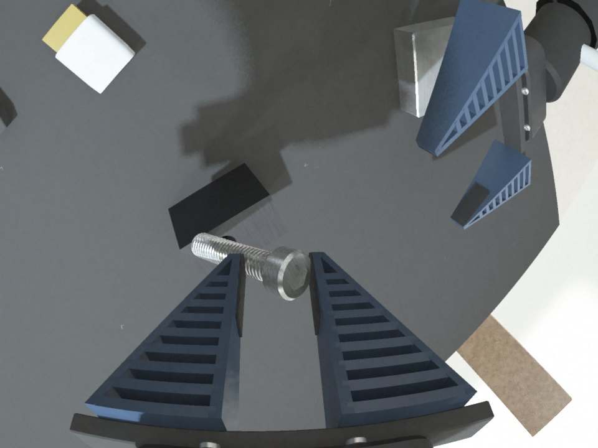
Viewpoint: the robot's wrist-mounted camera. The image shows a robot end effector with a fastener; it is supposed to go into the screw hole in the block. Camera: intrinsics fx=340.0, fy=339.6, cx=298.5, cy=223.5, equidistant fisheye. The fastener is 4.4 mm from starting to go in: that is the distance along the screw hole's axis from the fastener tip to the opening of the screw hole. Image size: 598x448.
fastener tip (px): (200, 244)
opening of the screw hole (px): (224, 245)
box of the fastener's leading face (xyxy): [190, 232, 210, 256]
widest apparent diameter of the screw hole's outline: 25 px
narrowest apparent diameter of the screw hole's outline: 19 px
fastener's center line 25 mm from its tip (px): (233, 255)
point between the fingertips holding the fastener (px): (276, 264)
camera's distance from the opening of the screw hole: 17.4 cm
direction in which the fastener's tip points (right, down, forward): [-0.77, -0.14, 0.63]
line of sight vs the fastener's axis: 36°
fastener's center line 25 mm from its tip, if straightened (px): (214, 279)
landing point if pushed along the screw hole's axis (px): (198, 239)

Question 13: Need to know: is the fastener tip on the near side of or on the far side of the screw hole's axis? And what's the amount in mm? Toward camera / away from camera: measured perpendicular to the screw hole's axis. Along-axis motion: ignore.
10.7 mm to the near side

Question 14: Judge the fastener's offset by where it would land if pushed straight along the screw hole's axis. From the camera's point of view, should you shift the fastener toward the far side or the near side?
The far side

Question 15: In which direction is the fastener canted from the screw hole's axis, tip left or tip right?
left

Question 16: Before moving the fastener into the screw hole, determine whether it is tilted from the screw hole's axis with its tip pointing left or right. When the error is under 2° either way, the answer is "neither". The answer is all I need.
left

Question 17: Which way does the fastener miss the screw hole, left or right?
left

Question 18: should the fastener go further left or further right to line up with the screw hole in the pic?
further right

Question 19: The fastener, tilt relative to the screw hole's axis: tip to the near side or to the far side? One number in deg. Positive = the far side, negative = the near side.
13
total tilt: 30°
